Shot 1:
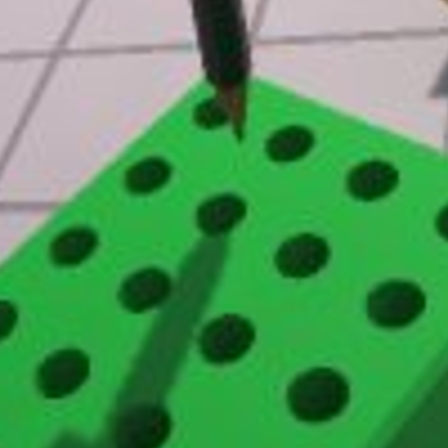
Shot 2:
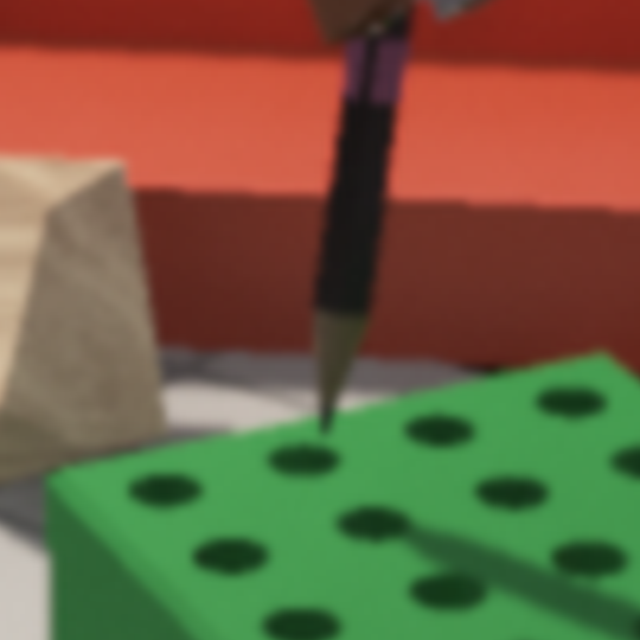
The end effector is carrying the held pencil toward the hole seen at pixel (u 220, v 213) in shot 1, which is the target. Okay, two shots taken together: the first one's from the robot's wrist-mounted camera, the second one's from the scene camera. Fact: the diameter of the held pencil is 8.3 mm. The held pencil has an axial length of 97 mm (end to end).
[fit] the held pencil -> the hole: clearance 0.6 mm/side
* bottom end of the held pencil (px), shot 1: x=240, y=140
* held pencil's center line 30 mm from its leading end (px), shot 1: x=218, y=11
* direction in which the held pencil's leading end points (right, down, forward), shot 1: [0.13, 0.77, 0.62]
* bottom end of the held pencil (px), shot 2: x=323, y=435
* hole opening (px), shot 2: x=373, y=524
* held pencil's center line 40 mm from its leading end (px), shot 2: x=368, y=116
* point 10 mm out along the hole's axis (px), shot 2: x=374, y=448
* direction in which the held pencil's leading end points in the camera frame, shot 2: [-0.11, 0.93, 0.35]
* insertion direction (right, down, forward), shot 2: [0.01, 0.90, 0.44]
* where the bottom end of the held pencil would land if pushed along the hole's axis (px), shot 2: x=323, y=491
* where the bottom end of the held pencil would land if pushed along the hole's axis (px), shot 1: x=251, y=171

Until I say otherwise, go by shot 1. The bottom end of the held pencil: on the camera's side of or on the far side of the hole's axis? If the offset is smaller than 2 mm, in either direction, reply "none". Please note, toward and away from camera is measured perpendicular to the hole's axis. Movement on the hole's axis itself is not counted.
far side

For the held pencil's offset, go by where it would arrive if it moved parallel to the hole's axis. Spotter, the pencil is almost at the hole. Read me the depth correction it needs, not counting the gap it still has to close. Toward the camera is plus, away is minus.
+6.9 mm

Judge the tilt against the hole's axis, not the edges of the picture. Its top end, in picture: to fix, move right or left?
left

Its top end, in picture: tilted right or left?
right

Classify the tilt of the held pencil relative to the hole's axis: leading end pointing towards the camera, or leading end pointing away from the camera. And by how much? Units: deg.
away, 6°

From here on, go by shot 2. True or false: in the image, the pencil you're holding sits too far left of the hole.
True

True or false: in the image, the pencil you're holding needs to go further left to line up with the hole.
False
